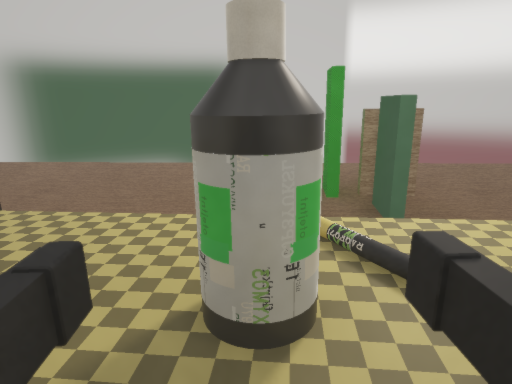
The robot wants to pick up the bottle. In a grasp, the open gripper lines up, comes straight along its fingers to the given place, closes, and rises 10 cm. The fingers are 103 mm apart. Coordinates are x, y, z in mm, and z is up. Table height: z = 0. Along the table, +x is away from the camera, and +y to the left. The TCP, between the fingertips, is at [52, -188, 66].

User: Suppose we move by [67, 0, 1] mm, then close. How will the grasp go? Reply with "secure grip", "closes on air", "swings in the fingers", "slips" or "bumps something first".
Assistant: secure grip

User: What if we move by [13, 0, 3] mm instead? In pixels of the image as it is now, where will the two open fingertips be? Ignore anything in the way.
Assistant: [105, 249] and [392, 240]

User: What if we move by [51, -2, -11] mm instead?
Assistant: [149, 241] and [363, 235]
